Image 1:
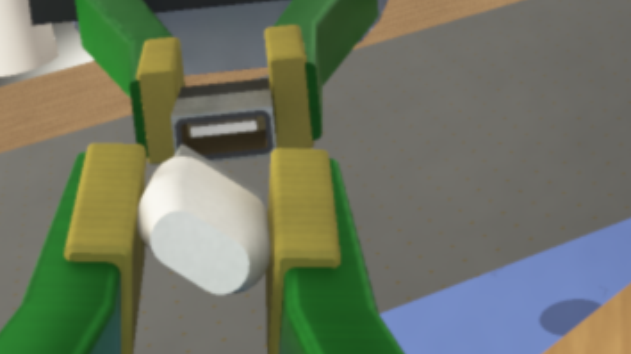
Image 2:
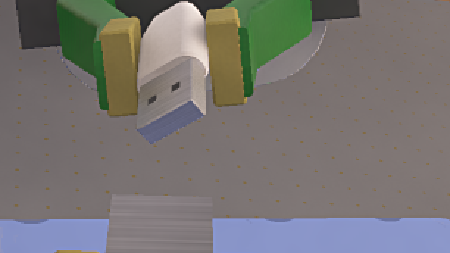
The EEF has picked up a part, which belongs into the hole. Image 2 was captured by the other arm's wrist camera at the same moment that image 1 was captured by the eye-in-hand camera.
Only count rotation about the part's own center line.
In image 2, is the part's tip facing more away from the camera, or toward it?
toward
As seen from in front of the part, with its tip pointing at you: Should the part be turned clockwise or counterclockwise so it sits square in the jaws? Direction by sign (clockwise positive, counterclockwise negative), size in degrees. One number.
30
